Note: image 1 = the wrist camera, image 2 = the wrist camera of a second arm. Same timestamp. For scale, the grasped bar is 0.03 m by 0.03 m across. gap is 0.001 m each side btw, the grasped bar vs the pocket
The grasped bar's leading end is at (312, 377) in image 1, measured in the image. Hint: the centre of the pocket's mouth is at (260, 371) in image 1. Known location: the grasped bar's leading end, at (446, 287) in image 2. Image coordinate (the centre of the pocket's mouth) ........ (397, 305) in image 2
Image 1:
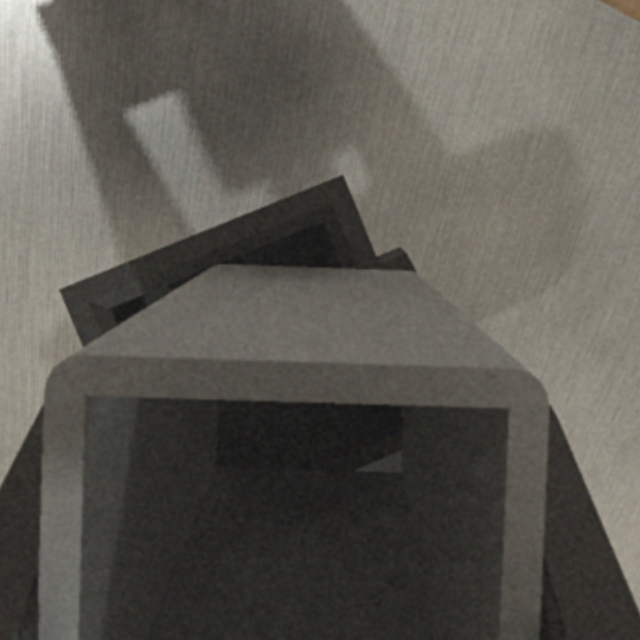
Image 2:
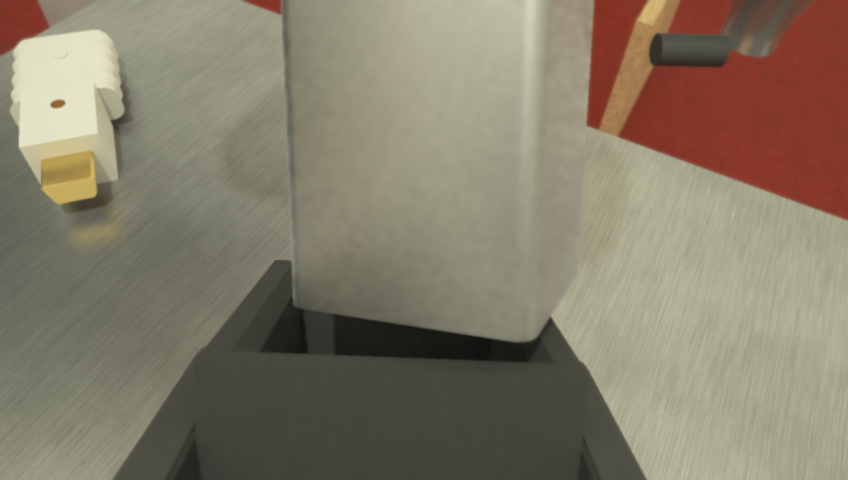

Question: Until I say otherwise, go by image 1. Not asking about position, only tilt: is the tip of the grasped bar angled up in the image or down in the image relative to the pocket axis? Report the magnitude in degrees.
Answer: Up, 1 degree
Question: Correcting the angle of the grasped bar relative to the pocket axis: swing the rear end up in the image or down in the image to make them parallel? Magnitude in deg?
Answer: Up, 1 degree
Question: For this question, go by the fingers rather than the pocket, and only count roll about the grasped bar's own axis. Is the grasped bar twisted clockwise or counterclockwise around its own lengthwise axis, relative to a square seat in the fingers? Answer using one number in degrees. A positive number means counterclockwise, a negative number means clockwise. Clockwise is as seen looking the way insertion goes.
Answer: 0
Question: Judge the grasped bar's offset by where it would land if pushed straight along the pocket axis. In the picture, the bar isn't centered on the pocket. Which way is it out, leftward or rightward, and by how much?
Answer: Rightward, 7 mm
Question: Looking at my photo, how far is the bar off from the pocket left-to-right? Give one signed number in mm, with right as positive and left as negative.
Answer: +7 mm
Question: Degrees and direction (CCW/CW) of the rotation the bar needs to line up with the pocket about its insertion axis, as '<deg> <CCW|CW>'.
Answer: 24 CCW
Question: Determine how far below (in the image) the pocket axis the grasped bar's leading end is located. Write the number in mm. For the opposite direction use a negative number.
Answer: 0
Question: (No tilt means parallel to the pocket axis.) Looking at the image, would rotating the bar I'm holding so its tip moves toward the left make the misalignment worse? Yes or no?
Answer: No
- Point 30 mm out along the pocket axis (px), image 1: (254, 411)
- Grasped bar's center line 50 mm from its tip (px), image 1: (303, 475)
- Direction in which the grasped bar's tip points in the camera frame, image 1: [-0.04, -0.04, 1.00]
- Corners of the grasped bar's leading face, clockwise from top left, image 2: (286, 306), (393, 251), (579, 271), (531, 344)
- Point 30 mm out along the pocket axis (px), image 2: (407, 82)
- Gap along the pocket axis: 4 mm
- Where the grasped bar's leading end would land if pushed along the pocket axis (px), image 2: (445, 314)
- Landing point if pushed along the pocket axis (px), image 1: (311, 373)
